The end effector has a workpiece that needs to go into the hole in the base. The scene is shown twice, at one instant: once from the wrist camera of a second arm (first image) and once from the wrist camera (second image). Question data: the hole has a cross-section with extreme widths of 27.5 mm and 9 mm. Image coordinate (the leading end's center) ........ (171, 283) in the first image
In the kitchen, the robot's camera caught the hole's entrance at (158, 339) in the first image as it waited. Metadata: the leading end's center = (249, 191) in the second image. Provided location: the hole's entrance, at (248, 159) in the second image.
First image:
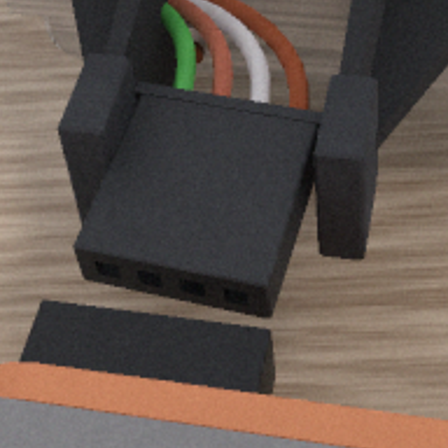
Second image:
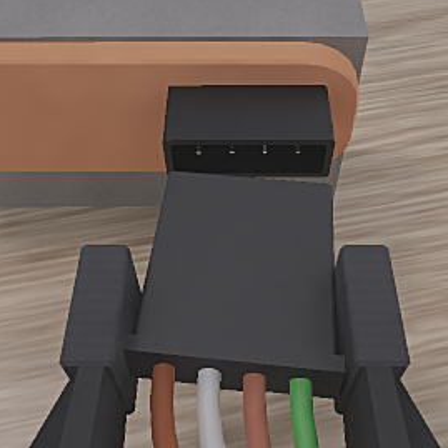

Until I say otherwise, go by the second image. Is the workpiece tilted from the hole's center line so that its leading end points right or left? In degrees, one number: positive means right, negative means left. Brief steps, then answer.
Leading end at (249, 191)
20 mm back along its center line: (238, 307)
If it were straight, that would be at (251, 313)
The difference has a component of 13.2 px left
At about 6.94 px/mm, that's 13.2 / 6.94 = 1.9 mm
Its tail end leans asin(1.9 / 20) = 5° that way, so its leading end points right
=> 5
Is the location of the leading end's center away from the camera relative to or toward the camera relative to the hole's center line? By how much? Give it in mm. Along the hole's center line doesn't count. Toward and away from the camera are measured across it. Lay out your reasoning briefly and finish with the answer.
The second image: leading end at (249, 191), hole at (248, 159)
The first image: leading end at (171, 283), hole at (158, 339)
Let g be the gap along the axis, d the offset away from the second image's camera, and s the offset to the right in the second image
s ≈ 0.0 mm
In the second image it looks 5.4 mm out along the axis: 0.83 g + 0.56 d = 5.4
In the first image it looks 7.4 mm out along the axis: 0.85 g - 0.51 d - 0.13 s = 7.4
Solving: g = 7.7 mm, d = -1.7 mm
=> Toward, 1.7 mm
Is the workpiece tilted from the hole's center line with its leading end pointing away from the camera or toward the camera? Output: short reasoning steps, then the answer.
If it were straight, the workpiece would be seen about 59° from end-on
It's seen about 54° from end-on
Its tail end leans 59 - 54 = 5° toward the camera, so its leading end points away from the camera
=> Away
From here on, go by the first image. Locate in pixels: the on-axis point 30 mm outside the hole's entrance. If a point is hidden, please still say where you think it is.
(208, 166)
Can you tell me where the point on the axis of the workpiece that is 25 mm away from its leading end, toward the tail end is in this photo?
(226, 138)
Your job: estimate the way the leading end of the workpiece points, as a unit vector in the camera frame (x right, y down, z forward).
[-0.29, 0.74, -0.61]
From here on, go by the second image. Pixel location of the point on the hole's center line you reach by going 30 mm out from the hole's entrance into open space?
(251, 334)
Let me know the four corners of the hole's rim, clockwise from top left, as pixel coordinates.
(170, 144), (327, 144), (322, 173), (173, 173)
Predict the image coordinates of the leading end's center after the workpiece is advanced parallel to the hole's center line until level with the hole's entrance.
(248, 153)
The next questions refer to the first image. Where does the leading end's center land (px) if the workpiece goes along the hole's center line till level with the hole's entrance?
(157, 332)
